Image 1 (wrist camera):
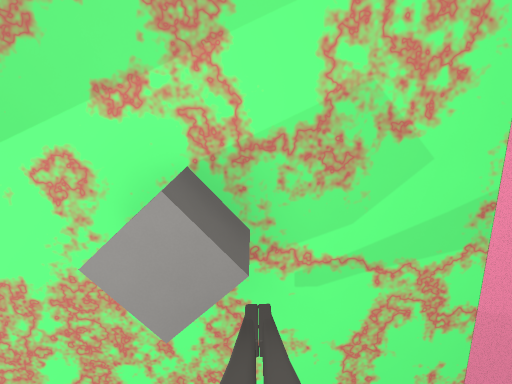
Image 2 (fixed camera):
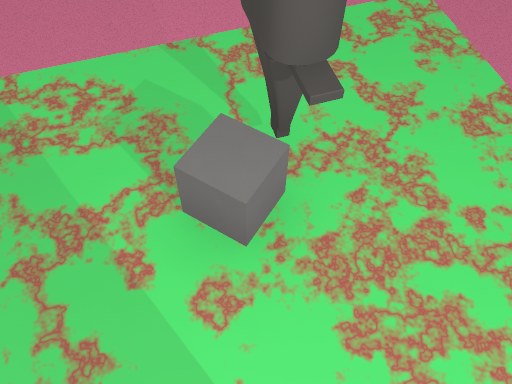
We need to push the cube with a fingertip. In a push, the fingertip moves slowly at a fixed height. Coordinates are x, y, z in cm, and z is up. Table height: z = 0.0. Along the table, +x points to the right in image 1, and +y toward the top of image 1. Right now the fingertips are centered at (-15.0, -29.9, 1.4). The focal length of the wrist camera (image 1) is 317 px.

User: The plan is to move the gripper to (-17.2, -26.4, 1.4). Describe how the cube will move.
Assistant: It slides, and turns counterclockwise by about 10° (seen from above).

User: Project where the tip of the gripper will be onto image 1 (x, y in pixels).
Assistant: (213, 249)

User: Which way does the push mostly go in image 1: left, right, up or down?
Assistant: up

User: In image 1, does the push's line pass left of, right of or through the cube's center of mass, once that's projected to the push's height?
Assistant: Right of it
